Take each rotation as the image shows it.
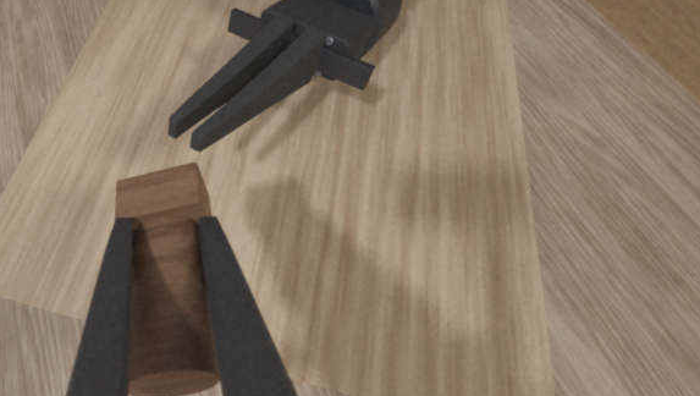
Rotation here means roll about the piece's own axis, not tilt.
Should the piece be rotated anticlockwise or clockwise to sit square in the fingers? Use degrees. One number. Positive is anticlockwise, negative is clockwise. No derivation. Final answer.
-19

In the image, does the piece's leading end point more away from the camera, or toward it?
Away

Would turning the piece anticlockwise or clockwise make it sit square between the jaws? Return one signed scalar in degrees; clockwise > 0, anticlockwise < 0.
19
